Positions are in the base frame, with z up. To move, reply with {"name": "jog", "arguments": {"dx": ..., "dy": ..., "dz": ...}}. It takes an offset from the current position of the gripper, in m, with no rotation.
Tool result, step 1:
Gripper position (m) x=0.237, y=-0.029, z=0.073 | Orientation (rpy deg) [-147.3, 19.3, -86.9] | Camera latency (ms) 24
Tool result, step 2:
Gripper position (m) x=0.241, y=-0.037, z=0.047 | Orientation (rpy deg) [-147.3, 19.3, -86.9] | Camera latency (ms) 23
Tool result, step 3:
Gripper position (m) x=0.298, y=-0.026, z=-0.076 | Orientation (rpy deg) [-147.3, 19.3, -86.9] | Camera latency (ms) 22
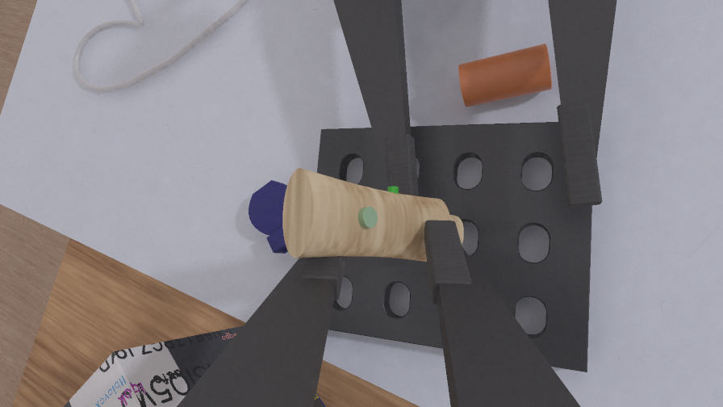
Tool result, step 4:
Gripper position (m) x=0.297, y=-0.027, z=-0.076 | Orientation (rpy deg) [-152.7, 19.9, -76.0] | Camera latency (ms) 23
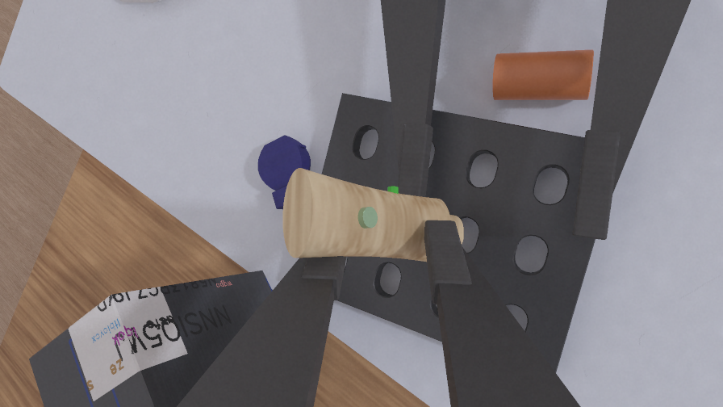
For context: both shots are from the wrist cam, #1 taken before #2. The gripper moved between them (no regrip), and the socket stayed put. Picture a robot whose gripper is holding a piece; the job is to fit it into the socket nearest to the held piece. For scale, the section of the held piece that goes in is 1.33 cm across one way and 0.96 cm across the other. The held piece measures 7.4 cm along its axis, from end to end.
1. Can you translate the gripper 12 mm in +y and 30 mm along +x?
{"name": "jog", "arguments": {"dx": 0.030, "dy": 0.012, "dz": 0.000}}
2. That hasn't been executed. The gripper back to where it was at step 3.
{"name": "jog", "arguments": {"dx": 0.001, "dy": 0.001, "dz": 0.000}}
